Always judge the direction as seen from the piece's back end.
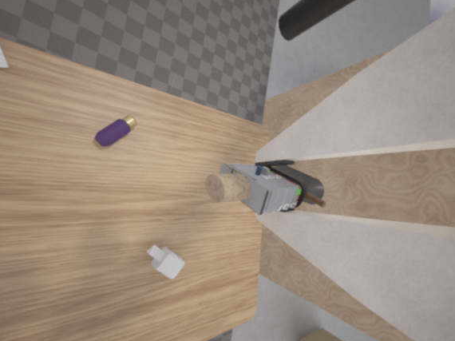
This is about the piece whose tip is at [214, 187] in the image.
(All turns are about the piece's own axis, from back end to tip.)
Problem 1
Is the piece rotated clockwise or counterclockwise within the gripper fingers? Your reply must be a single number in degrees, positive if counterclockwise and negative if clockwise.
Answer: 24
